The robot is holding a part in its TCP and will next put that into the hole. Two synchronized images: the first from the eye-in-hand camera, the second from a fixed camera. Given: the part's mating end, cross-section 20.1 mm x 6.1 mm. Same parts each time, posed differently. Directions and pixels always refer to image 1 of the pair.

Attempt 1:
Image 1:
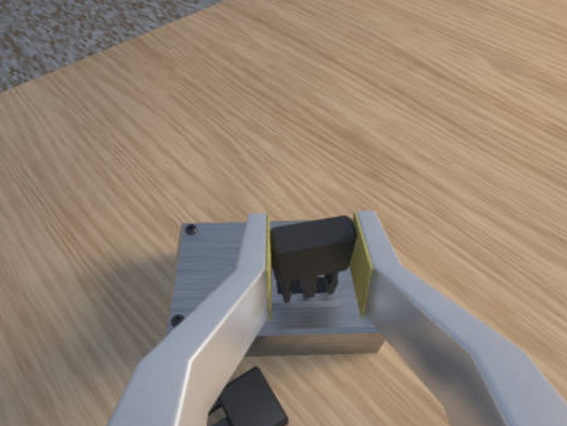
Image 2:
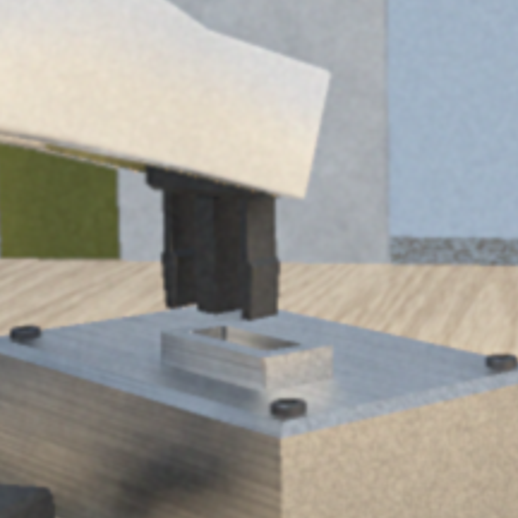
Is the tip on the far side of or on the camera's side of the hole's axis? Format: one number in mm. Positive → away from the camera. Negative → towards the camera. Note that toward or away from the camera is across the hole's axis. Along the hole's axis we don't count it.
-4.7
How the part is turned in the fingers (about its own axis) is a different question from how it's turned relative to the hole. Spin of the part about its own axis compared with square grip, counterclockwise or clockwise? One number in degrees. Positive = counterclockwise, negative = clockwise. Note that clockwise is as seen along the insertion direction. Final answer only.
10
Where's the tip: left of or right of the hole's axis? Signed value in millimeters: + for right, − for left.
1.5
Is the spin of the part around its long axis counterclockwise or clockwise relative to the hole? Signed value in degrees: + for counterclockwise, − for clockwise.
10
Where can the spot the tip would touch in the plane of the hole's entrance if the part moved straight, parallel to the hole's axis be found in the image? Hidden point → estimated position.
[306, 297]
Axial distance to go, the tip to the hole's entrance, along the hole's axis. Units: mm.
5.0 mm

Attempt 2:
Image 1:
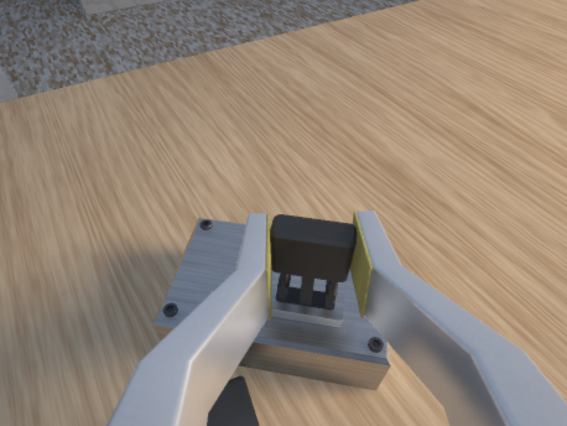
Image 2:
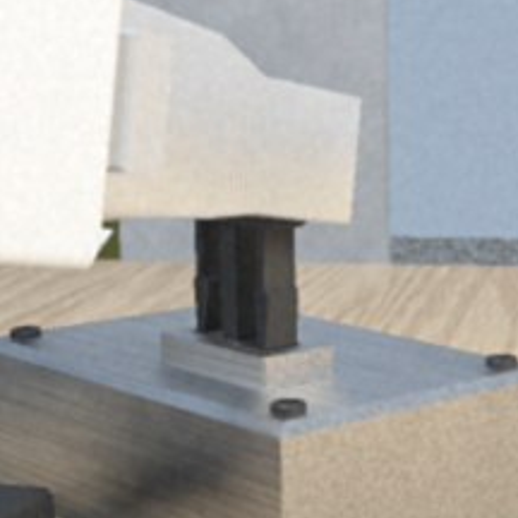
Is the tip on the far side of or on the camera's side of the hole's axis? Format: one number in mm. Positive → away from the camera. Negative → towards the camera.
0.0
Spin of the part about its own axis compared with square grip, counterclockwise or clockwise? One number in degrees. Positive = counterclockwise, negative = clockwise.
-11
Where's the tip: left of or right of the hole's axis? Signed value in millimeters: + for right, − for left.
0.3
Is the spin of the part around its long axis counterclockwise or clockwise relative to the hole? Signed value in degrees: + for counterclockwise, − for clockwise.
0
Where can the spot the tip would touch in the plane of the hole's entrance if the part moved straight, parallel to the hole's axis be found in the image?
[306, 297]
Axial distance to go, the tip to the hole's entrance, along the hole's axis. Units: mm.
0.2 mm

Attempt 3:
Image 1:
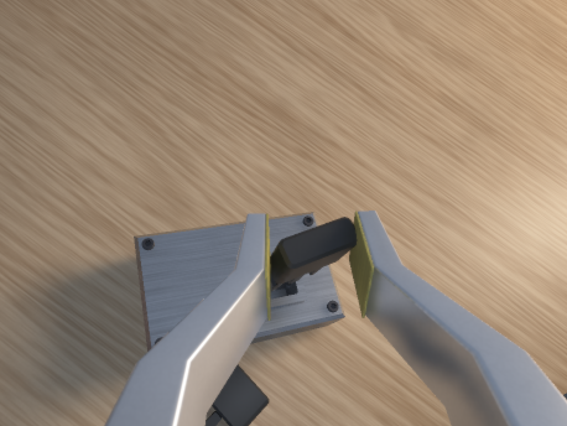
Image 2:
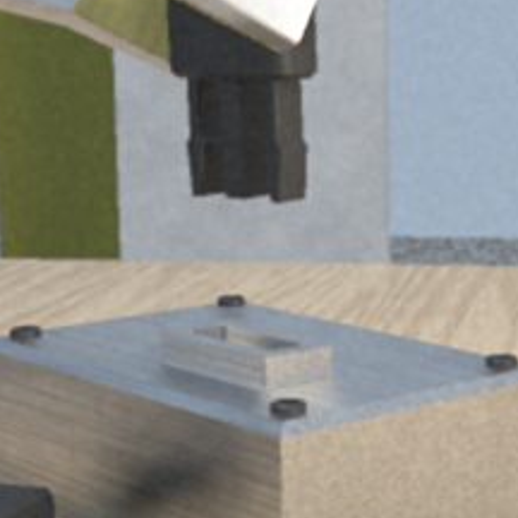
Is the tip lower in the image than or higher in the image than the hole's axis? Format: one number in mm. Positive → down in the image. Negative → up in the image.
-0.4
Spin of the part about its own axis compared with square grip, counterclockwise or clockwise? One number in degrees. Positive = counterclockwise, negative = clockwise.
23
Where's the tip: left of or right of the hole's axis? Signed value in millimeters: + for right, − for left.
1.9
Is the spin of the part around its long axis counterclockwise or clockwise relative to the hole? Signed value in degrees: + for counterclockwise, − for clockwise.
11
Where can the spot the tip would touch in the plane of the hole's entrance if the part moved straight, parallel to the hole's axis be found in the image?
[277, 289]
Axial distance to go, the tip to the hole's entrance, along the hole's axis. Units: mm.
22.2 mm

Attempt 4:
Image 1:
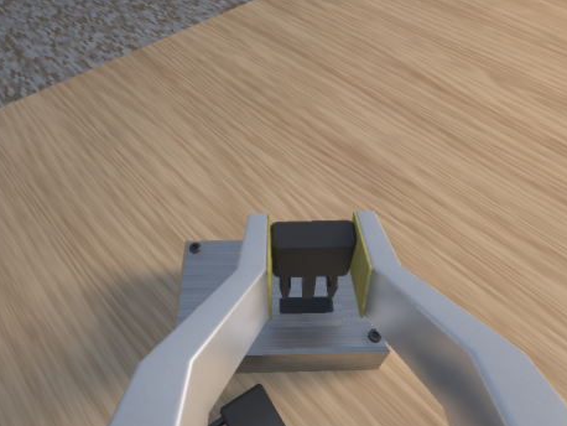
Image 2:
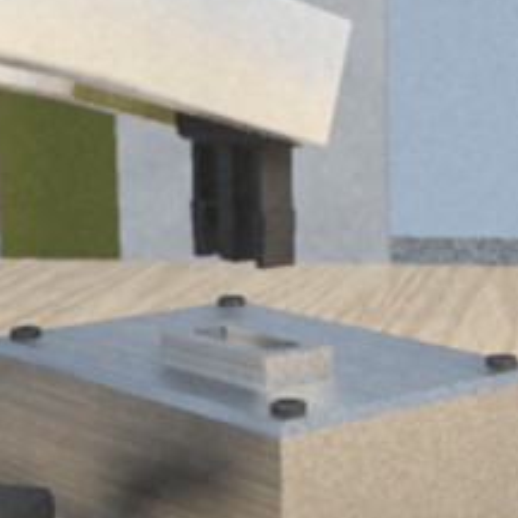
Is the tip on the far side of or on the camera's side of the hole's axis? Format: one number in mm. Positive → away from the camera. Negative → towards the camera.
0.0
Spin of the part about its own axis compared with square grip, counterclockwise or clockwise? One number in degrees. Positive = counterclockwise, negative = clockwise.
0
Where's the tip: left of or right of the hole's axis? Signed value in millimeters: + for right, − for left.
0.0
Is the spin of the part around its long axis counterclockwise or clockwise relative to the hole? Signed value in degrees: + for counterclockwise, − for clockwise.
0
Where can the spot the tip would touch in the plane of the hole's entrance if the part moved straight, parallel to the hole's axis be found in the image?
[306, 305]
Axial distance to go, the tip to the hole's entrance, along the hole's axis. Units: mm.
12.2 mm
